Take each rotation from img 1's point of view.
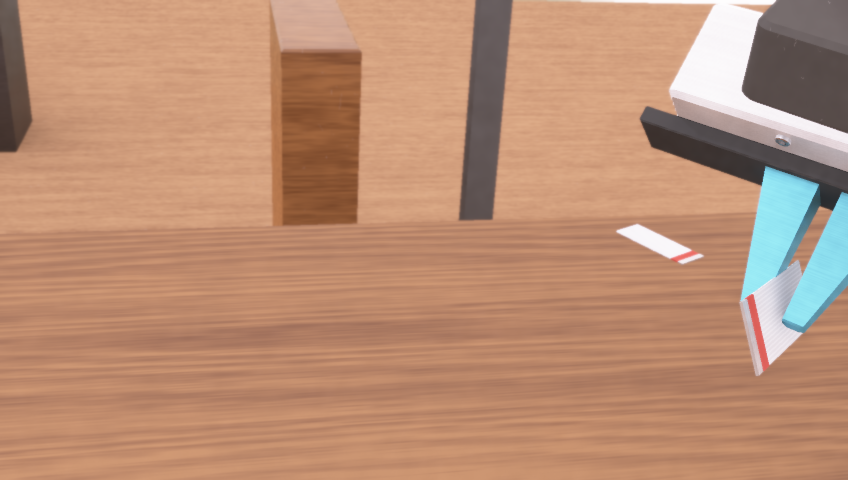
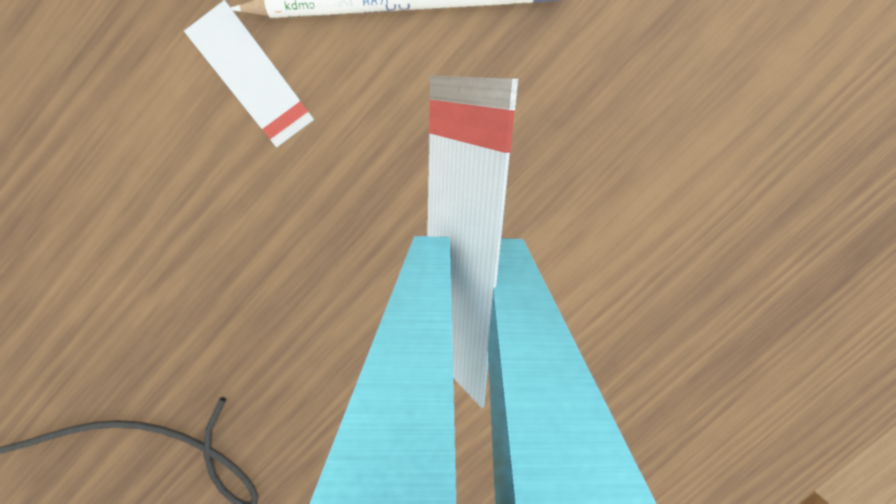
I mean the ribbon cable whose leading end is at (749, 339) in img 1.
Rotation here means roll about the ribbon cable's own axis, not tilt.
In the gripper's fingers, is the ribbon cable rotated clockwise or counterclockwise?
counterclockwise
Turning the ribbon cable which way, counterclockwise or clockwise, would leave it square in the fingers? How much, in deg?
clockwise, 31°
